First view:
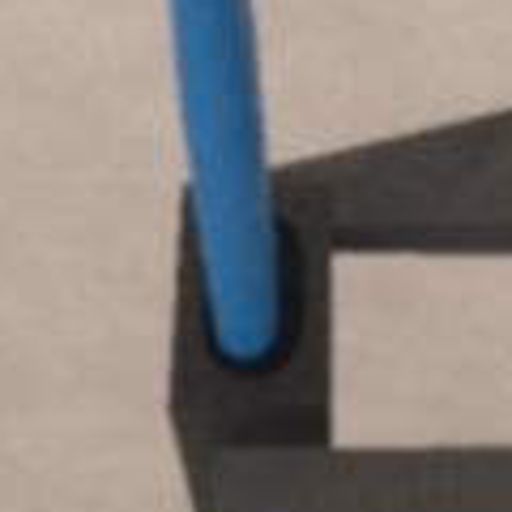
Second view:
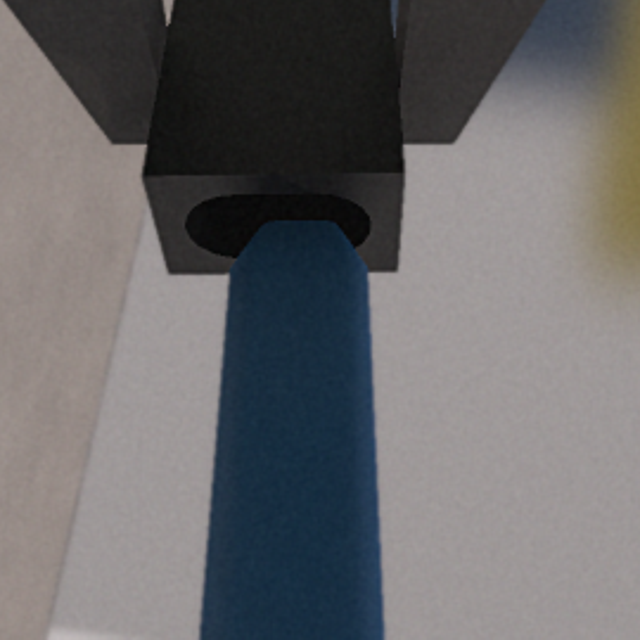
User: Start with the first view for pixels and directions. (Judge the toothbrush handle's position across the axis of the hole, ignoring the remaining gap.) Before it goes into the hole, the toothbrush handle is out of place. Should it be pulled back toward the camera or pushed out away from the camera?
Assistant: Pushed out
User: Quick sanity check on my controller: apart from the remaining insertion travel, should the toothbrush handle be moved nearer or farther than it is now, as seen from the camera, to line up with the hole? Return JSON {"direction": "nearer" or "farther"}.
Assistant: {"direction": "farther"}
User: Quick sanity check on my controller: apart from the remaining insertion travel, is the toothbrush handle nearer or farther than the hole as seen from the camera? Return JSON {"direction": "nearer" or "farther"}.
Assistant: {"direction": "nearer"}
